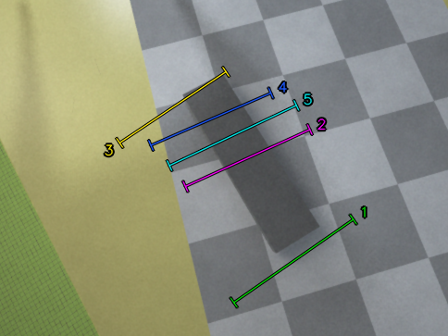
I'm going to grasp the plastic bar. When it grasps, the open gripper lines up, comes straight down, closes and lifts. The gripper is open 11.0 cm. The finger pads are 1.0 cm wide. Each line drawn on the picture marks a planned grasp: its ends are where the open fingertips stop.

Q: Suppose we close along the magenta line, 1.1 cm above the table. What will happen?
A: It's held firmly, and lifts cleanly.
